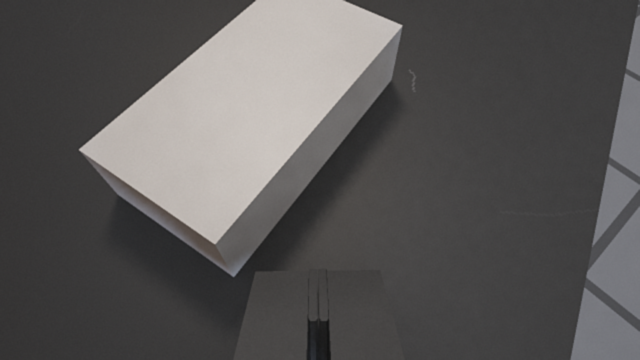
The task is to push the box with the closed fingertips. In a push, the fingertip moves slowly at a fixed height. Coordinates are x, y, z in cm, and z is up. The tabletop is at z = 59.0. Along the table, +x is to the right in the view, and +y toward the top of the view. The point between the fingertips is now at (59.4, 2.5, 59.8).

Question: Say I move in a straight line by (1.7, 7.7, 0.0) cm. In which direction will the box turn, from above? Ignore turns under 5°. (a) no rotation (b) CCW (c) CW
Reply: b
